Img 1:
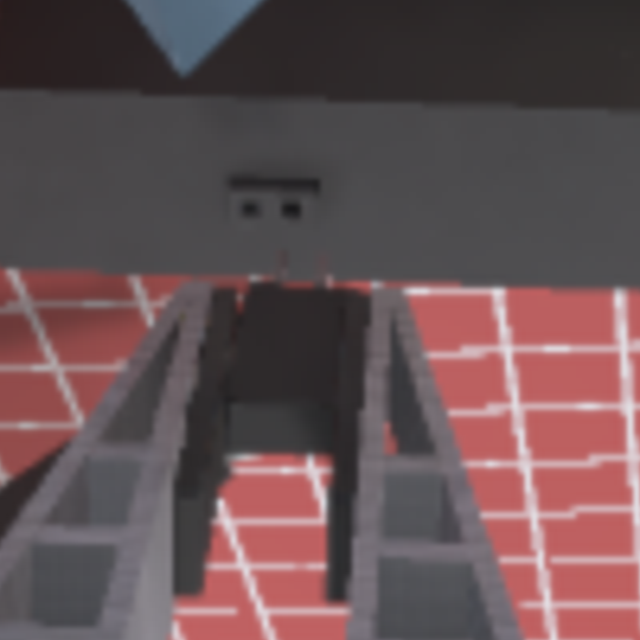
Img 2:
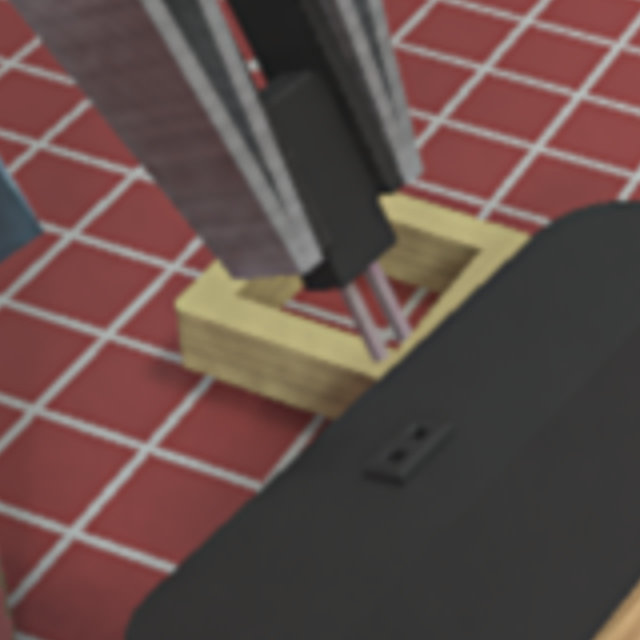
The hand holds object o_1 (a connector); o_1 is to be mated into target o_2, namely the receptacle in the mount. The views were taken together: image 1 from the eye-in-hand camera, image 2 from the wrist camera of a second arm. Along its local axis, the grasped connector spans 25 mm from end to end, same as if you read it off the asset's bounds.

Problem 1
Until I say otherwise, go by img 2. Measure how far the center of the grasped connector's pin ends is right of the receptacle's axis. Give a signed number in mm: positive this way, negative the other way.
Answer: 1.1
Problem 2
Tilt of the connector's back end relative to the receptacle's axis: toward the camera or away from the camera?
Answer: away
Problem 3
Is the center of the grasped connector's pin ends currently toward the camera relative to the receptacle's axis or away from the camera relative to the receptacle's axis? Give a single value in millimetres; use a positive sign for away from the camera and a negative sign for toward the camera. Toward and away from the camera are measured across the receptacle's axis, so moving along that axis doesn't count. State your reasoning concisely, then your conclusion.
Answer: Img 2: leading end at (392, 347), receptacle at (406, 443)
Img 1: leading end at (303, 256), receptacle at (271, 209)
Let g be the gap along the axis, d the offset away from img 2's camera, and s the offset to the right in img 2
s ≈ 1.1 mm
In img 2 it looks 8.3 mm out along the axis: 0.84 g + 0.54 d = 8.3
In img 1 it looks 3.5 mm out along the axis: 0.65 g - 0.58 d + 0.49 s = 3.5
Solving: g = 7.7 mm, d = 3.5 mm
Answer: 3.5
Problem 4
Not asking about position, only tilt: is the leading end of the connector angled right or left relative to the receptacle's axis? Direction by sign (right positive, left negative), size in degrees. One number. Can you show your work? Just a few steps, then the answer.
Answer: Leading end at (392, 347)
20 mm back along its center line: (293, 144)
If it were straight, that would be at (334, 142)
The difference has a component of 39.6 px left
At about 12.28 px/mm, that's 39.6 / 12.28 = 3.2 mm
Its back end leans asin(3.2 / 20) = 9° that way, so its leading end points right
Answer: 9
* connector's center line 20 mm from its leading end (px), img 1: (285, 392)
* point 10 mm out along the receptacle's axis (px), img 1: (262, 290)
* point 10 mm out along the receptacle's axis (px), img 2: (379, 347)
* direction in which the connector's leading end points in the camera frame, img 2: [0.36, 0.83, 0.43]
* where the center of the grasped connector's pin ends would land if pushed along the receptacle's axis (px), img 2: (413, 419)
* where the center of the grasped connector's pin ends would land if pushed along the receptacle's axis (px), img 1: (309, 196)
